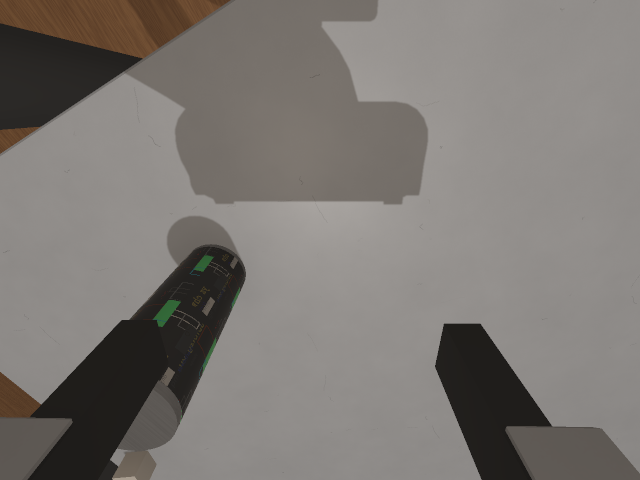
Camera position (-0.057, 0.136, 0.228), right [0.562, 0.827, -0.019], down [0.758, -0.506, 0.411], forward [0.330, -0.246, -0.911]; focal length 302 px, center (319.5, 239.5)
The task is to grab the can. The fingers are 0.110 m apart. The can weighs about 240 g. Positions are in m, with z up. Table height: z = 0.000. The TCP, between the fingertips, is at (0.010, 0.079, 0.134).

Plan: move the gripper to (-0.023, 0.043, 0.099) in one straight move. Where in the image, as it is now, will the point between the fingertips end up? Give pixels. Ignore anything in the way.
(210, 279)

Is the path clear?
Yes.

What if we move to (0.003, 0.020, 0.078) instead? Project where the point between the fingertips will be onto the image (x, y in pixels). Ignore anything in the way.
(223, 310)

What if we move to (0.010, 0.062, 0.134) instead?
(265, 359)

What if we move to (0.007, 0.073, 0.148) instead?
(278, 371)

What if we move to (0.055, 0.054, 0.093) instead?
(314, 359)
